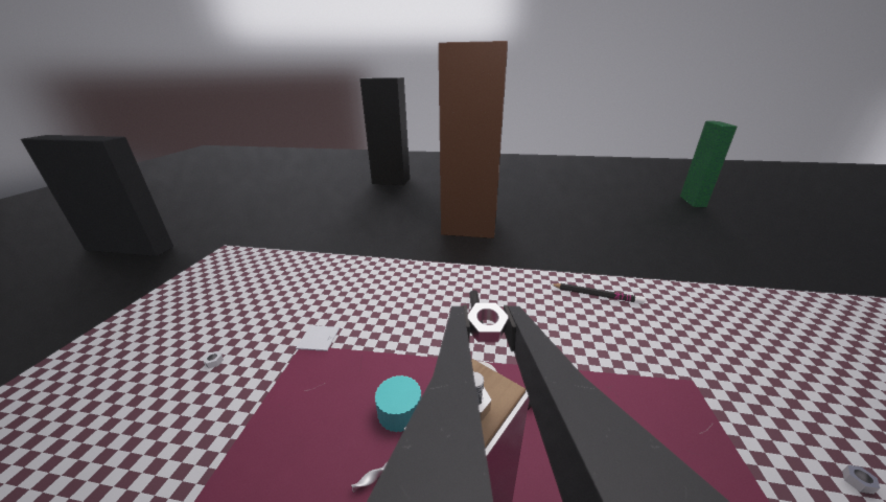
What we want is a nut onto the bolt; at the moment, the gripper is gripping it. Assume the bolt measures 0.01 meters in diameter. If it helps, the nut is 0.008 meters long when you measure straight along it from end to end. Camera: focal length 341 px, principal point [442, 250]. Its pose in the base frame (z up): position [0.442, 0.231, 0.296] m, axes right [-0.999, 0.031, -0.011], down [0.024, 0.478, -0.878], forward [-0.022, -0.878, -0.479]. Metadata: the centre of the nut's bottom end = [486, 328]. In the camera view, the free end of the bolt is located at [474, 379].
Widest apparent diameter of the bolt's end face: 19 px
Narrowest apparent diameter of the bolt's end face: 15 px
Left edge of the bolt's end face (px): [465, 378]
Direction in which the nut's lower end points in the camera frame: [0.00, 0.78, 0.62]
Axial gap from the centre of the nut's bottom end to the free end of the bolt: 32.5 mm
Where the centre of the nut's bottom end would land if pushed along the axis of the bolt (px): [483, 377]
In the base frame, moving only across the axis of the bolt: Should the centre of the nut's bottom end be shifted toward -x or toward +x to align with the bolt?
+x
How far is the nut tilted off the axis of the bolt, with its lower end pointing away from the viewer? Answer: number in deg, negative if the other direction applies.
10
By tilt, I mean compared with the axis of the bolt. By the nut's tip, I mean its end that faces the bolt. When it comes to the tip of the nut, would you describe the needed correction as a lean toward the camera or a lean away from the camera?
Toward
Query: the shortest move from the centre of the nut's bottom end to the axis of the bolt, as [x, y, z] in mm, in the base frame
[4.5, 0.9, 0.0]
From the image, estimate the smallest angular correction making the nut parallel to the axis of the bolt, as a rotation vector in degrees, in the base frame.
[10, 0, 0]
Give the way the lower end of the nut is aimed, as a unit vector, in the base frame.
[0.01, -0.17, -0.99]
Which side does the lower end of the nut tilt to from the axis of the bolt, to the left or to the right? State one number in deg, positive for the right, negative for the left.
-2
